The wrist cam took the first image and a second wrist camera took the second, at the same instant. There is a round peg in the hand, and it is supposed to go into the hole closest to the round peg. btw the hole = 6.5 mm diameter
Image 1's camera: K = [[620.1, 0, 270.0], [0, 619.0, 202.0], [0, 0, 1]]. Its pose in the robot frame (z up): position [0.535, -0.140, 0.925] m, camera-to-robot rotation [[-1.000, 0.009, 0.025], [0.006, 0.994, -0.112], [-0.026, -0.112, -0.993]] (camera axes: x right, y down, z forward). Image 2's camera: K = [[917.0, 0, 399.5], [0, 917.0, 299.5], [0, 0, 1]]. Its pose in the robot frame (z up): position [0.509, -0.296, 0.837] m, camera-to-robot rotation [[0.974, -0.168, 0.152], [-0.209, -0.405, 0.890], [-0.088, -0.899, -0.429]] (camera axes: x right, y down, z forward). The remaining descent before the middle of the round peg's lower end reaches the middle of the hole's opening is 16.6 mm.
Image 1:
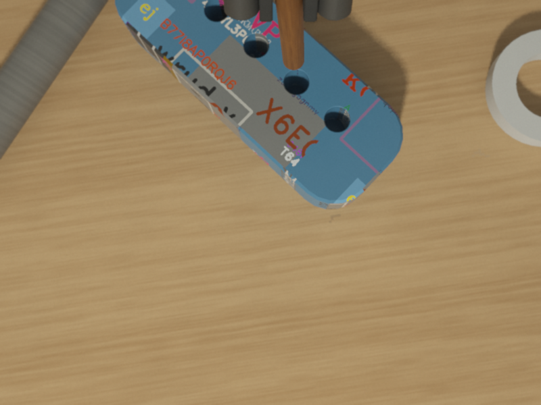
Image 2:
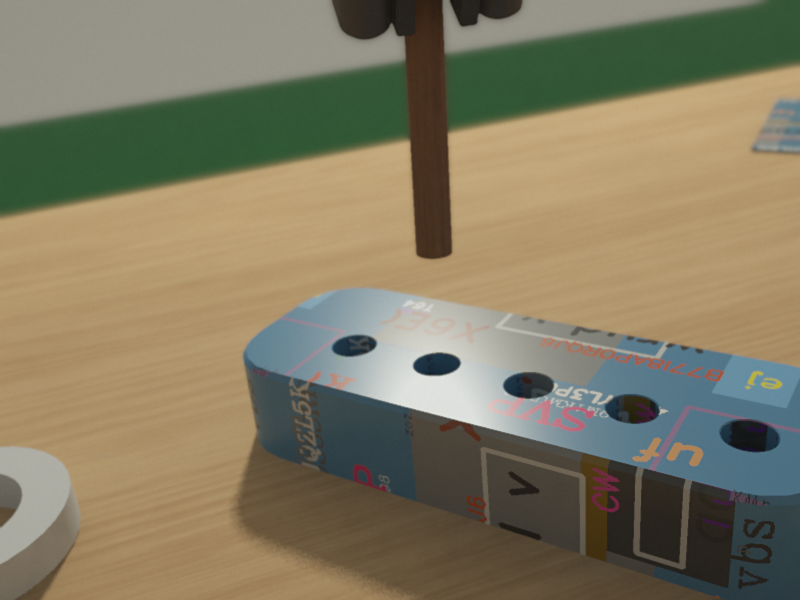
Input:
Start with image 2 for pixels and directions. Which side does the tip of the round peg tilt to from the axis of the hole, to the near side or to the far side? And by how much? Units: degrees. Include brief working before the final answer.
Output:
If it were straight, the round peg would be seen about 67° from end-on
It's seen about 69° from end-on
Its back end leans 69 - 67 = 2° to the far side, so its tip points to the near side
Answer: Near side, 2°
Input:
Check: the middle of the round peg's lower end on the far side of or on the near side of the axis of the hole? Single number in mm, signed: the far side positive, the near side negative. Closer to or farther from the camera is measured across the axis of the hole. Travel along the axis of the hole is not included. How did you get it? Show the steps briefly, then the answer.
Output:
Image 2: tip at (434, 252), hole at (436, 364)
Image 1: tip at (293, 59), hole at (296, 82)
Let g be the gap along the axis, d the offset away from image 2's camera, and s the offset to the right in image 2
s ≈ 0.9 mm
In image 2 it looks 14.5 mm out along the axis: 0.87 g + 0.49 d = 14.5
In image 1 it looks 4.9 mm out along the axis: 0.3 g - 0.94 d + 0.14 s = 4.9
Solving: g = 16.6 mm, d = 0.2 mm
Answer: +0.2
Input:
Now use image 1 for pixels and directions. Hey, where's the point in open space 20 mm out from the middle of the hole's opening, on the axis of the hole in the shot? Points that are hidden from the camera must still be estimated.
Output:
(297, 54)
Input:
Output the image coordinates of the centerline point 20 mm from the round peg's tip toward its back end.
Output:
(291, 26)
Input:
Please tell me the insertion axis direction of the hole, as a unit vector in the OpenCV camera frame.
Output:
[0.03, 0.11, 0.99]
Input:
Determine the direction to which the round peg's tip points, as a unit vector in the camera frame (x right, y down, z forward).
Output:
[0.06, 0.09, 0.99]
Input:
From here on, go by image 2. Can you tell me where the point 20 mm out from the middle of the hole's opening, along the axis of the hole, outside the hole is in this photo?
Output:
(425, 229)
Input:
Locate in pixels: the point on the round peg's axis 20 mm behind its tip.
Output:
(427, 99)
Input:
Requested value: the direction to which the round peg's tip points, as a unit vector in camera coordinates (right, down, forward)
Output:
[0.06, 0.91, 0.41]
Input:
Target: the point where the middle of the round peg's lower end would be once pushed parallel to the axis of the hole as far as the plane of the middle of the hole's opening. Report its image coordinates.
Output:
(442, 362)
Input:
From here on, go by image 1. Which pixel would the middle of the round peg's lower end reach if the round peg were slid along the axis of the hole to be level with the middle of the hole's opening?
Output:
(292, 82)
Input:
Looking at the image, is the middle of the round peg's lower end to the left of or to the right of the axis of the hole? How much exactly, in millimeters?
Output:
Left, 0.9 mm
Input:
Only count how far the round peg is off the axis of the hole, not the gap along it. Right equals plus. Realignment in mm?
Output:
0.9 mm
